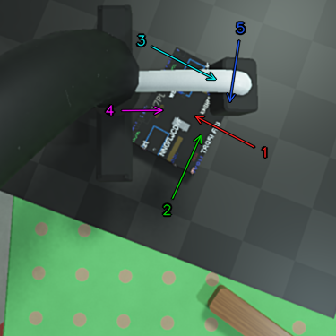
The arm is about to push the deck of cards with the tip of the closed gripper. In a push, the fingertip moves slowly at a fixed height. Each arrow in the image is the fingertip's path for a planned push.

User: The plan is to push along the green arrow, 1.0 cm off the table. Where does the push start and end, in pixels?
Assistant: From (172, 198) to (200, 135)

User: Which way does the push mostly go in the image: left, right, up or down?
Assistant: up

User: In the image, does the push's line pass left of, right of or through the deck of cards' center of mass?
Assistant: Right of it

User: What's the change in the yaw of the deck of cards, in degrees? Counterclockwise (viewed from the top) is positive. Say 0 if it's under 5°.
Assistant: 24
